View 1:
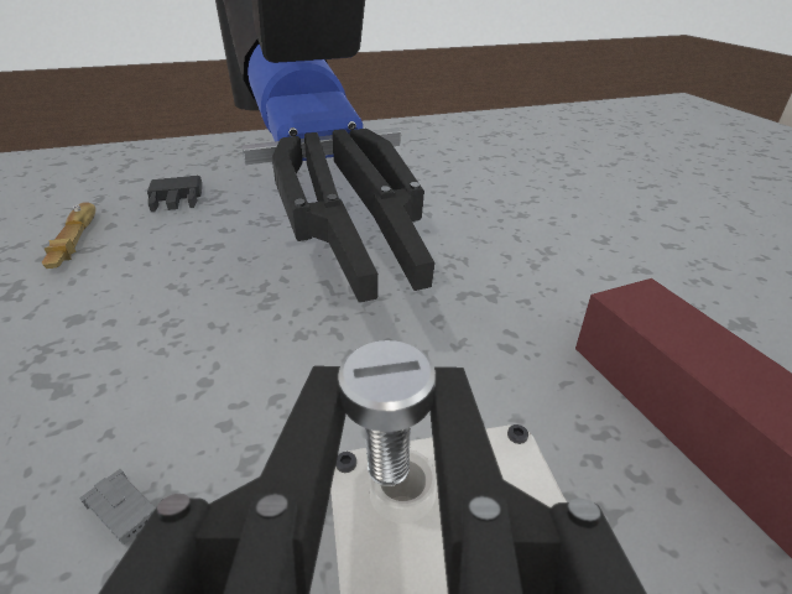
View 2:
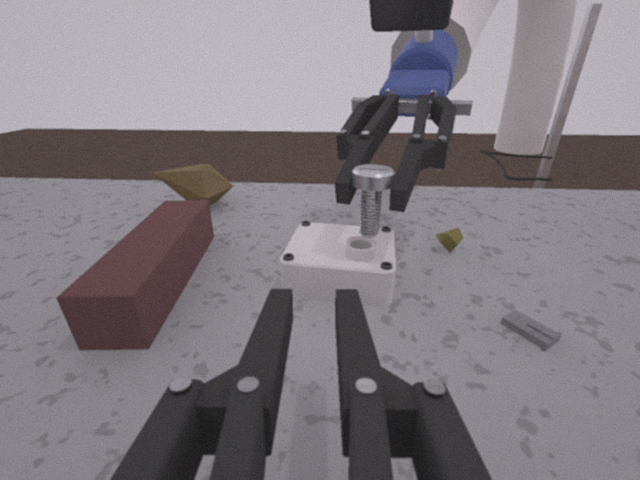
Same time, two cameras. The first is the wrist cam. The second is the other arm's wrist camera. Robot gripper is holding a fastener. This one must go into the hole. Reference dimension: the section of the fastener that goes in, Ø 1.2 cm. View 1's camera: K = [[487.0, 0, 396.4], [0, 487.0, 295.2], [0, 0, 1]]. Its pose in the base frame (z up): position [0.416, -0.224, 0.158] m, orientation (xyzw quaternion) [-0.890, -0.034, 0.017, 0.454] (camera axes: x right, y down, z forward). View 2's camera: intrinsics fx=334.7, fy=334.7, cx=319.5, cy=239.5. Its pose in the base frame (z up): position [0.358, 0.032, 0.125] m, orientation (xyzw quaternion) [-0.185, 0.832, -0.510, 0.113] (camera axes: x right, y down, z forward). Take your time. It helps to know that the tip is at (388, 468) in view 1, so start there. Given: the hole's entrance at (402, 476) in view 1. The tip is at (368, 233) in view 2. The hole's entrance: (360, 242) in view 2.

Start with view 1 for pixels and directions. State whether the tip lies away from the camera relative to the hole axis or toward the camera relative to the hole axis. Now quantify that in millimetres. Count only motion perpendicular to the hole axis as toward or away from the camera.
toward, 1.5 mm
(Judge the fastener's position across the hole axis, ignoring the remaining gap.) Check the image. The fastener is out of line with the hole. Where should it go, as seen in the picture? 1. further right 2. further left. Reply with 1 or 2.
1
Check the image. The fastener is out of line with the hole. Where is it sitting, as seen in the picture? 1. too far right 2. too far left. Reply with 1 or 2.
2
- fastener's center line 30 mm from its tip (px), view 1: (387, 394)
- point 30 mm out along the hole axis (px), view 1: (403, 406)
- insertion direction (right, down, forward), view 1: [0.00, 0.81, 0.59]
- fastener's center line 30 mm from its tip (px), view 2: (372, 184)
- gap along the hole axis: 6.0 mm
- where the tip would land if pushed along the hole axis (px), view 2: (368, 242)
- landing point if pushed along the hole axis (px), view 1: (388, 480)
